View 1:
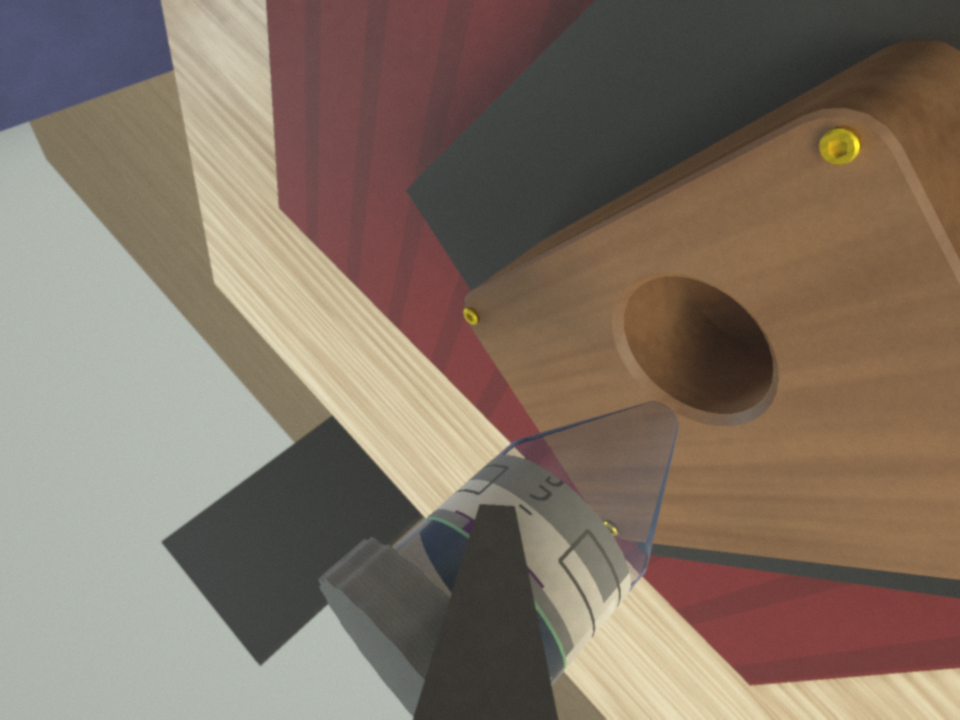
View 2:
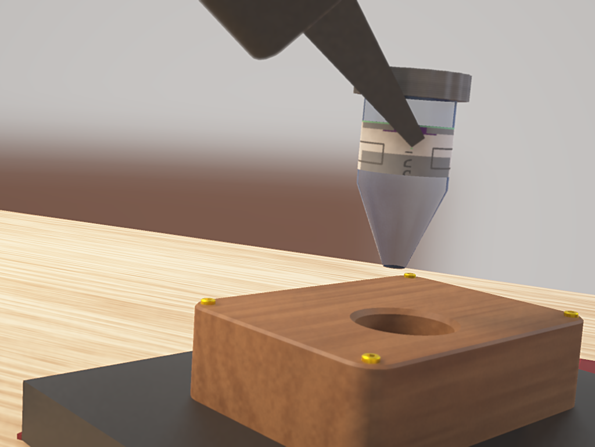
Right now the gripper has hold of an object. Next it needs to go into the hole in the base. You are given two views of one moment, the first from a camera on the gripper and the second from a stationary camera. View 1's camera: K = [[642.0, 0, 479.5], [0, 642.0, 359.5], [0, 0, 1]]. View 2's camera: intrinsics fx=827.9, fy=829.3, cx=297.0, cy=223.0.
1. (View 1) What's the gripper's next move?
Shift the object 4.4 mm left and 1.4 mm to the far side. Then slide it straight in.
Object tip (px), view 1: [661, 417]
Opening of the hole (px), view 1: [687, 352]
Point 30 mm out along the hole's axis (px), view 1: [593, 450]
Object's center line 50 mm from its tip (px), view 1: [454, 630]
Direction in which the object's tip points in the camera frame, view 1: [0.70, -0.54, 0.48]
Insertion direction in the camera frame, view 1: [0.68, -0.54, 0.49]
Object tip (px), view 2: [394, 266]
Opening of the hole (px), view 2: [404, 320]
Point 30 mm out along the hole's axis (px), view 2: [412, 224]
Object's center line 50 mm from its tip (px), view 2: [410, 103]
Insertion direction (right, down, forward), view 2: [-0.06, 0.99, 0.13]
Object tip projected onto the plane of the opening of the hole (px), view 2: [389, 319]
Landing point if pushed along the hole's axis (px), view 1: [710, 364]
